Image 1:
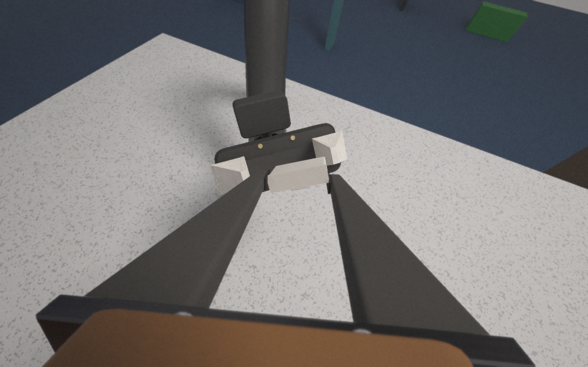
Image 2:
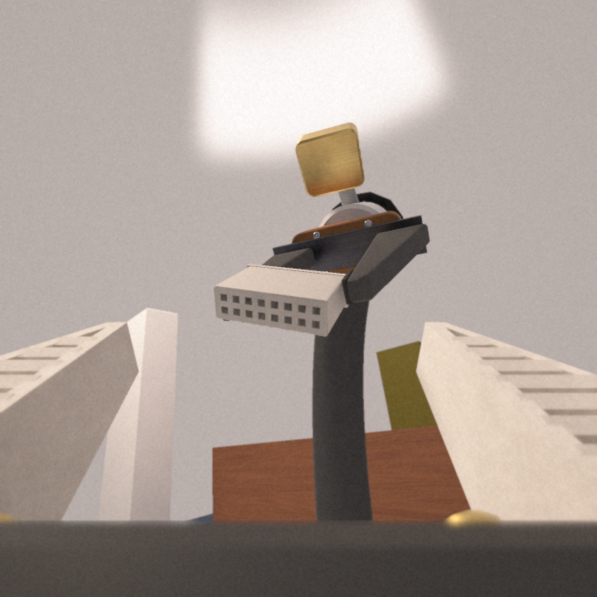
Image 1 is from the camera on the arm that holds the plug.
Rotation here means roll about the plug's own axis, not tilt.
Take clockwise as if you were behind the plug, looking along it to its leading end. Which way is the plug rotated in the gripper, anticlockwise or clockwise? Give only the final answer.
anticlockwise
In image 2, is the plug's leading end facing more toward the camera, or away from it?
toward
